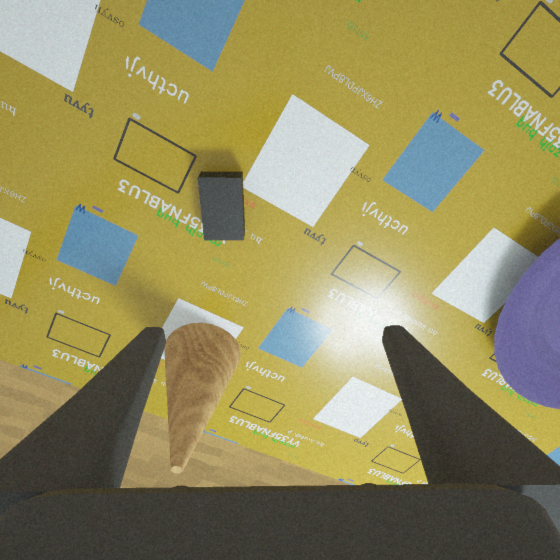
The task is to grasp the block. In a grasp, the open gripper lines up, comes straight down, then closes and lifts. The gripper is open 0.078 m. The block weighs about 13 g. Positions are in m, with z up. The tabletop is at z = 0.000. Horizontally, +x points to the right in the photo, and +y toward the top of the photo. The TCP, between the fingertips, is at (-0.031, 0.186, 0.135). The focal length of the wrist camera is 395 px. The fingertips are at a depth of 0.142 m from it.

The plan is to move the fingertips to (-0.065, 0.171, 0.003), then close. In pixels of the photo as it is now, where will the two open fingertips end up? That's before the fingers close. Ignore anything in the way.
(164, 226) and (282, 226)

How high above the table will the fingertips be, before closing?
0.003 m

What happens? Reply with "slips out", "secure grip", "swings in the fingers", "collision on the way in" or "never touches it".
secure grip

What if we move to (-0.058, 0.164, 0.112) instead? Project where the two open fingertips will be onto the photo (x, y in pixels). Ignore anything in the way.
(123, 342) and (302, 341)

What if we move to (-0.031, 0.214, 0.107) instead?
(171, 231) and (375, 231)
